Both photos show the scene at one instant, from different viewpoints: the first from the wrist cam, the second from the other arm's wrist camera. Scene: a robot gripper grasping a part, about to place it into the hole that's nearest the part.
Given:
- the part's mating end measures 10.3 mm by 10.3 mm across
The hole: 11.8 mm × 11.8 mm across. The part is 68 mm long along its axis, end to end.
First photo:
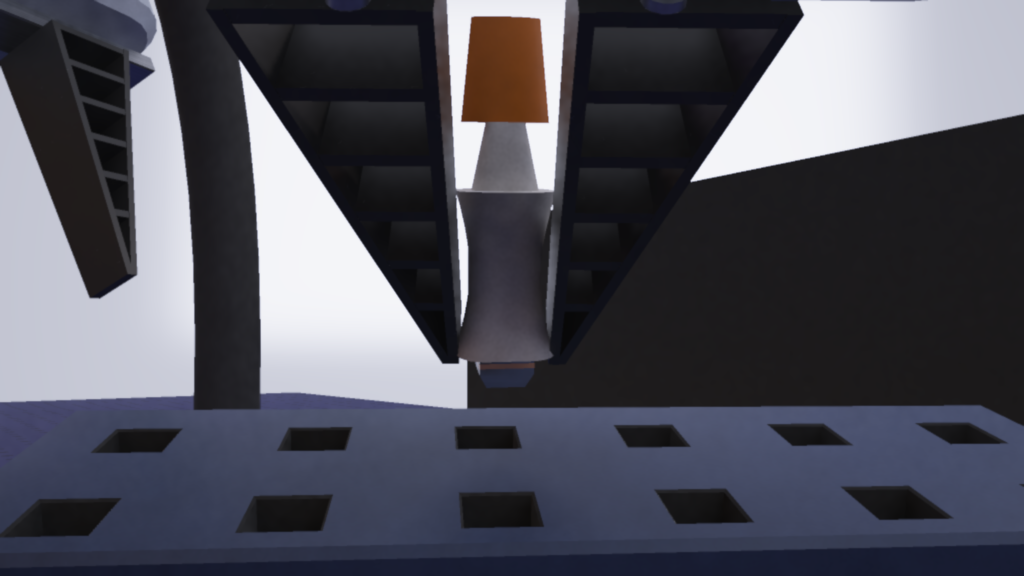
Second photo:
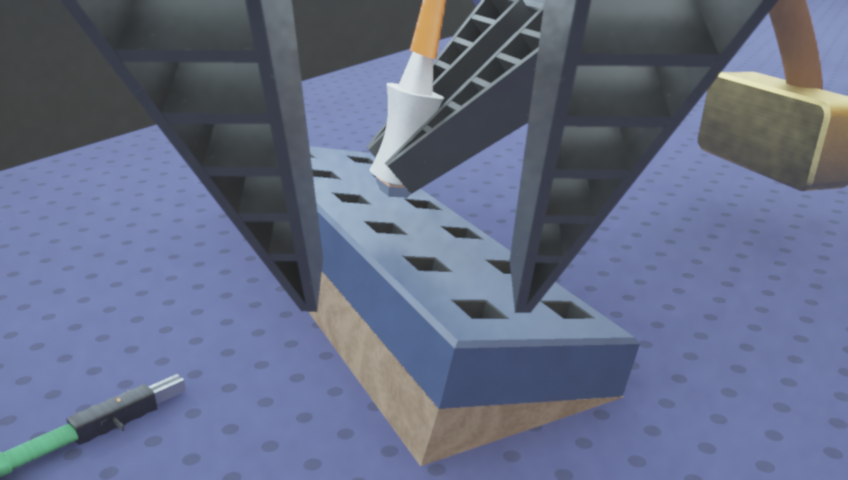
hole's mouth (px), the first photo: [486, 437]
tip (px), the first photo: [503, 381]
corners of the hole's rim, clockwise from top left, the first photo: [456, 427], [513, 426], [519, 447], [458, 448]
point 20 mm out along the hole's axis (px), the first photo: [489, 339]
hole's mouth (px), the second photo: [385, 227]
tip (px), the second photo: [393, 193]
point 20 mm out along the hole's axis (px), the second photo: [397, 173]
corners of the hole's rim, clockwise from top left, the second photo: [364, 221], [393, 223], [407, 234], [377, 232]
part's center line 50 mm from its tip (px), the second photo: [423, 52]
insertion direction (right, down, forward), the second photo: [-0.22, 0.93, 0.29]
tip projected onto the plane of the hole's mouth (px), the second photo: [386, 225]
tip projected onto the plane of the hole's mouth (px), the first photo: [502, 440]
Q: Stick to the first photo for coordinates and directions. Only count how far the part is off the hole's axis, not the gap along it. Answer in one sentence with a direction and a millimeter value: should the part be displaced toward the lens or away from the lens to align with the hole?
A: It should be displaced 1.5 mm away from the lens.
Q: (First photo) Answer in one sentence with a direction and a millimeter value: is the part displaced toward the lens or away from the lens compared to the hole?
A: It is displaced 1.5 mm toward the lens.
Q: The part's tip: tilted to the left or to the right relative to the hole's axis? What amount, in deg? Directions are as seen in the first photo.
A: right, 1°
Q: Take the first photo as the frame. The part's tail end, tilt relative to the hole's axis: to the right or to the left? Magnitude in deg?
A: left, 1°
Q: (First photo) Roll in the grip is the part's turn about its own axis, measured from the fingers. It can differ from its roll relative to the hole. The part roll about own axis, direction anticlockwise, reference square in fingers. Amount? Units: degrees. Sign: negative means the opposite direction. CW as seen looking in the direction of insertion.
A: 7
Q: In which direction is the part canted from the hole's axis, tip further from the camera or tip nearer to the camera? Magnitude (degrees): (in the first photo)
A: nearer, 1°
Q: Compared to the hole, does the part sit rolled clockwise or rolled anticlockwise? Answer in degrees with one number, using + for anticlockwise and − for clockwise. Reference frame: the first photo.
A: 2
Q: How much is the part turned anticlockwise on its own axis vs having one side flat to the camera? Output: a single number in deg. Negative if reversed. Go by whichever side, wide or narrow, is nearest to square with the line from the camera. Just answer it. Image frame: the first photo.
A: 7
